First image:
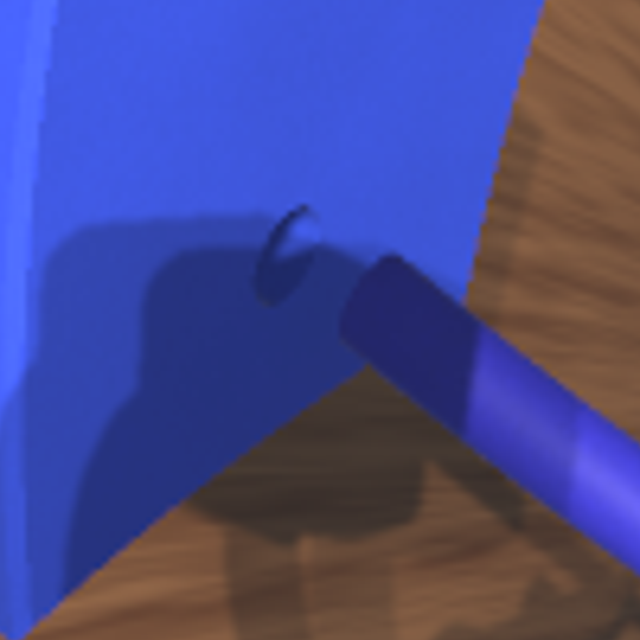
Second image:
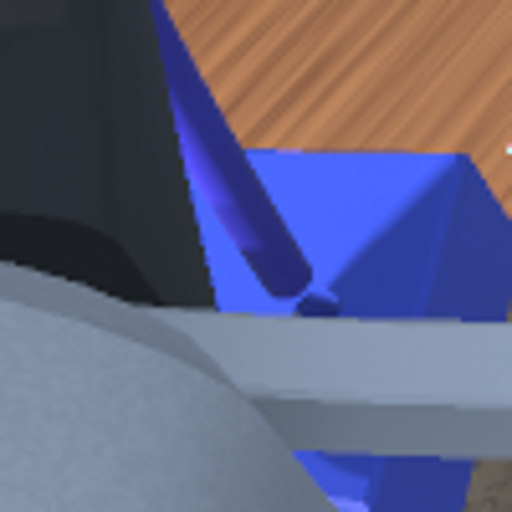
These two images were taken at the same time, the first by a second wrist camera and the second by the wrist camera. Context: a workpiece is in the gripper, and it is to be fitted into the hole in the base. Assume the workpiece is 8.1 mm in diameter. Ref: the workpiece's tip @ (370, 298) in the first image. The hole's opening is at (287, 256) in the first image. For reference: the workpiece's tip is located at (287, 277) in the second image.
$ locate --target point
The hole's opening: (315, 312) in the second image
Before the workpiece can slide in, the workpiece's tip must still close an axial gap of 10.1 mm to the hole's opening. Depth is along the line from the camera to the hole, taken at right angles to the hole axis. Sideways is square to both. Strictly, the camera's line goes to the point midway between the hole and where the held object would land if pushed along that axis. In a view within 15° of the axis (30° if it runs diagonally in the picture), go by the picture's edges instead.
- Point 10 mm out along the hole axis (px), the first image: (363, 304)
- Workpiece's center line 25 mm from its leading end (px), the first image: (580, 465)
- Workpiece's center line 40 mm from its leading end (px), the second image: (194, 125)
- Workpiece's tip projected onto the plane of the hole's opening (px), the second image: (316, 307)
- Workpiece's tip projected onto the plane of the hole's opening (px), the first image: (293, 250)
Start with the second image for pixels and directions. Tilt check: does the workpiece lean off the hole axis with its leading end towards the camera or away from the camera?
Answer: Away
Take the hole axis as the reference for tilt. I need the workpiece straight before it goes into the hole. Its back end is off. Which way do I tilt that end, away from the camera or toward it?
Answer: Away from the camera.
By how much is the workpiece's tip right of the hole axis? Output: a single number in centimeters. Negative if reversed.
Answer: 0.06
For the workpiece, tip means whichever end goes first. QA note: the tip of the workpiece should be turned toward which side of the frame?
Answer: Right
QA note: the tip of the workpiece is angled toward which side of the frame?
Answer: Left
